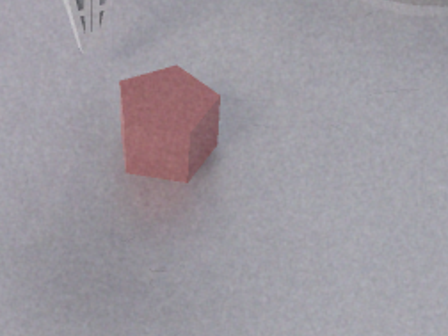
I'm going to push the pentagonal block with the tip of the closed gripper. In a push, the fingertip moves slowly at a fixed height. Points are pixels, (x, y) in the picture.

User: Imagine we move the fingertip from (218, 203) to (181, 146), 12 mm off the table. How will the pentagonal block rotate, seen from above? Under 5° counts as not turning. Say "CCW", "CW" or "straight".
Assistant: straight

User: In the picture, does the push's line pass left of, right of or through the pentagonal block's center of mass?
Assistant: Through it

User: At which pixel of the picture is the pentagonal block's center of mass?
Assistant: (165, 124)

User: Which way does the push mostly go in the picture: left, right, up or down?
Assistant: up
